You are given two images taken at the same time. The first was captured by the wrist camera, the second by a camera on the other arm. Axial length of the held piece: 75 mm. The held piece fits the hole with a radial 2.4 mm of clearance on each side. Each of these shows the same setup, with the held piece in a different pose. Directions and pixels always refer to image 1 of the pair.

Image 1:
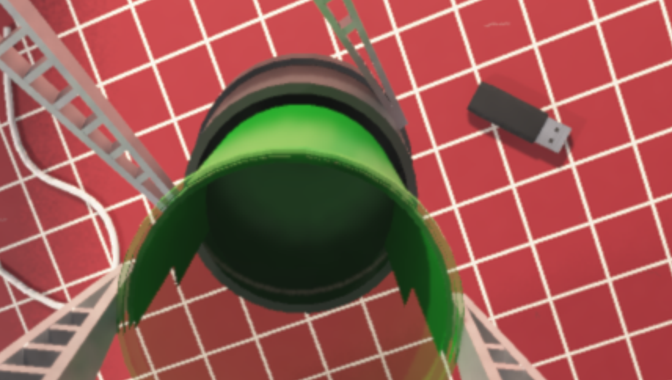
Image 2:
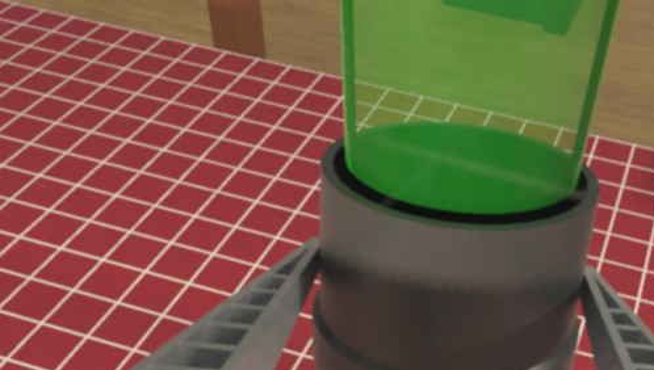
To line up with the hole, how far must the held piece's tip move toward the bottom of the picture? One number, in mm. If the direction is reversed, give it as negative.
0.0
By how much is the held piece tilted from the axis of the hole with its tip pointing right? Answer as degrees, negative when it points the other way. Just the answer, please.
0
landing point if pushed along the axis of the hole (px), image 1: (299, 203)

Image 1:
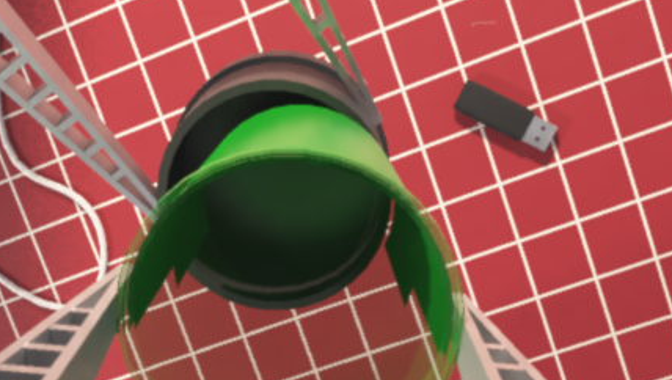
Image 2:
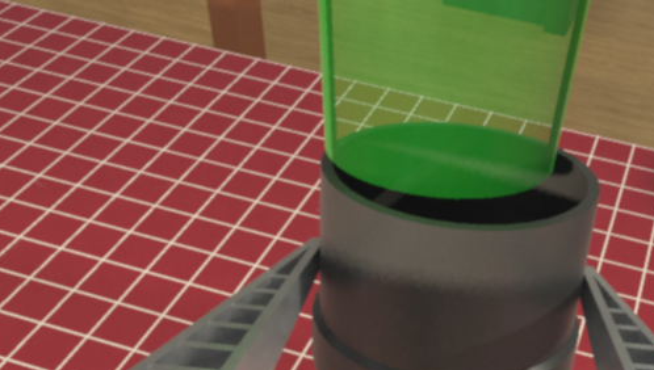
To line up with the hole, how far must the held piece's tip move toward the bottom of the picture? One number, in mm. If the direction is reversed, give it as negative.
-0.6
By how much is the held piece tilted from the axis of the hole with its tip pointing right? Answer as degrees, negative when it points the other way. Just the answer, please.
0
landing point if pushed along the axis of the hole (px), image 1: (299, 203)
